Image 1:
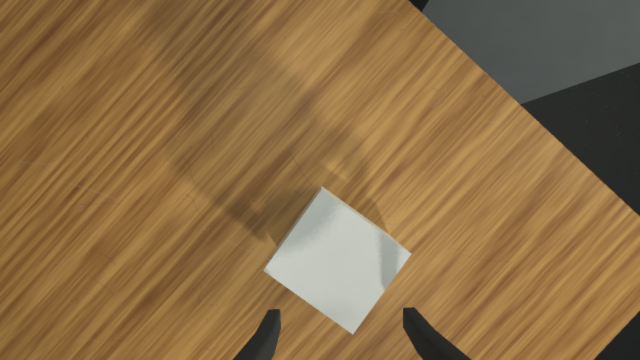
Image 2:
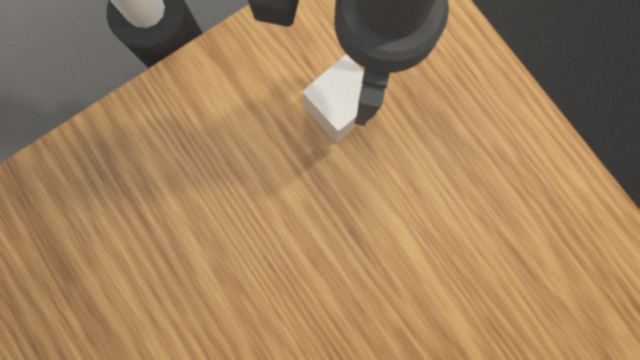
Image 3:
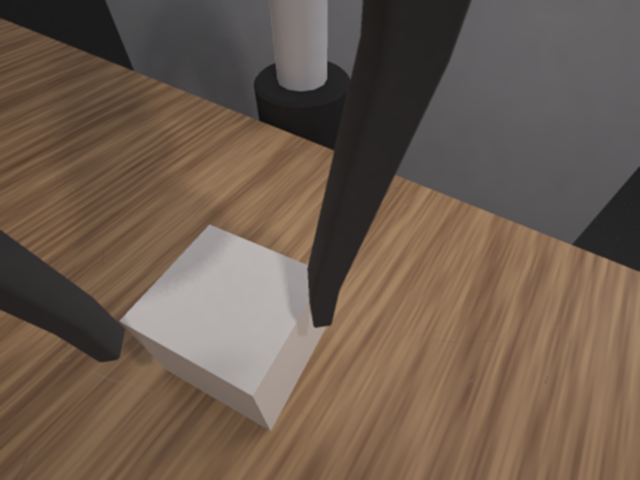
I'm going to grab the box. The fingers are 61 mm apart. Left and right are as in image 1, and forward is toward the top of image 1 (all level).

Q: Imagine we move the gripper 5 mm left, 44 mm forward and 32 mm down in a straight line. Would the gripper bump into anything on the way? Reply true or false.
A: true
